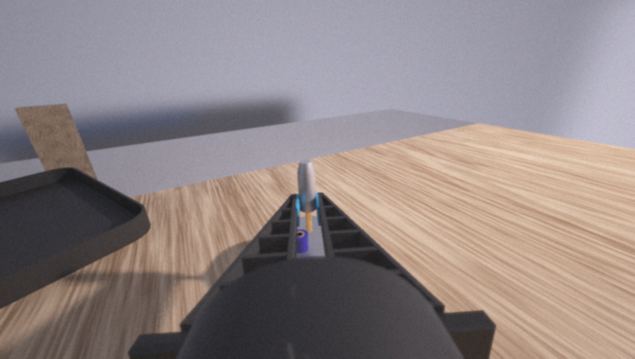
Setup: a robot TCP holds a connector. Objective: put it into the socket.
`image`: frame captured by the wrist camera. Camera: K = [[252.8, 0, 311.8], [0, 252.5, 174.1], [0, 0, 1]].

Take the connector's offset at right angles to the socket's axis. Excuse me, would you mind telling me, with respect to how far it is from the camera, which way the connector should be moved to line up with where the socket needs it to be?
Farther from the camera

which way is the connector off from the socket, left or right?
right
